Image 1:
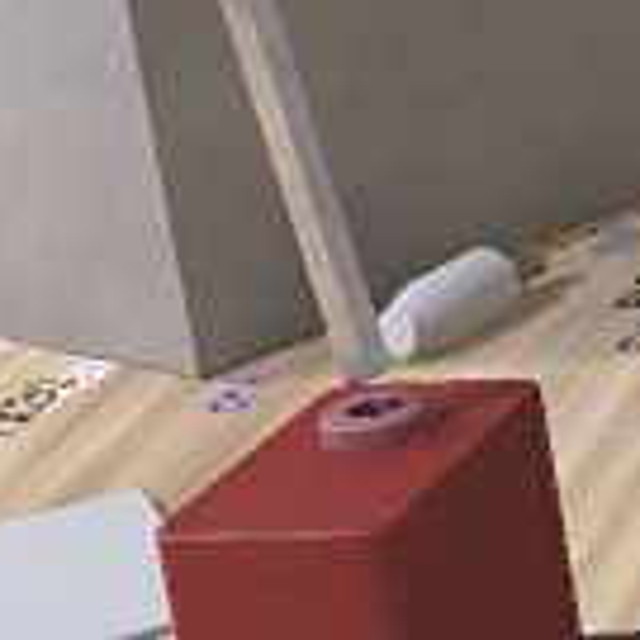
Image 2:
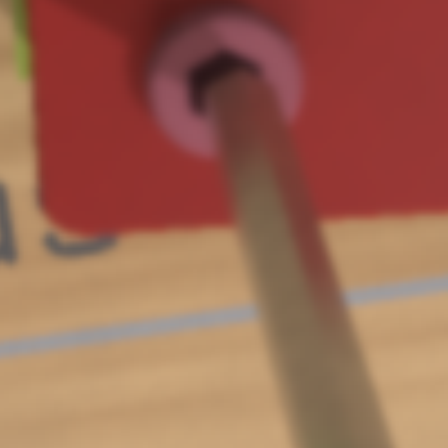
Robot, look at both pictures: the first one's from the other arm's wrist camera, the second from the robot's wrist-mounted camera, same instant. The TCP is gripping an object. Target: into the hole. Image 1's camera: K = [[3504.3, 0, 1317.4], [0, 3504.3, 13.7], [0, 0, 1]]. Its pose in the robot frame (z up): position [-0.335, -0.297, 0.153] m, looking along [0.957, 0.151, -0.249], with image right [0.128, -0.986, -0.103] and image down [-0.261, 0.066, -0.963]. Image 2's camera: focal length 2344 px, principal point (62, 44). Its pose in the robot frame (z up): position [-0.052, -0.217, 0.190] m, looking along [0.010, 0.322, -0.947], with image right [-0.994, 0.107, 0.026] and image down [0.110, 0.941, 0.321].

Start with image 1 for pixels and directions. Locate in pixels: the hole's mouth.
(374, 407)
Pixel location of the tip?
(368, 374)
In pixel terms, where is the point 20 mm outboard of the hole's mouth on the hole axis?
(335, 190)
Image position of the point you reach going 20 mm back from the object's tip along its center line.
(299, 161)
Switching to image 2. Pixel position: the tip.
(239, 101)
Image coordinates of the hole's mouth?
(226, 87)
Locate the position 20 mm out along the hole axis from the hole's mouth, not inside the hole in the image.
(259, 212)
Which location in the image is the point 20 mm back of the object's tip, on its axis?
(289, 270)
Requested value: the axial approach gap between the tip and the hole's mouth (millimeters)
3.2 mm
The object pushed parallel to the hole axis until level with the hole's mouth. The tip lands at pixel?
(234, 83)
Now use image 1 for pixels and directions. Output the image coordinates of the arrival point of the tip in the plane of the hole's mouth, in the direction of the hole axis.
(374, 409)
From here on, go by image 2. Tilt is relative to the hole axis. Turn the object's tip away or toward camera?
away
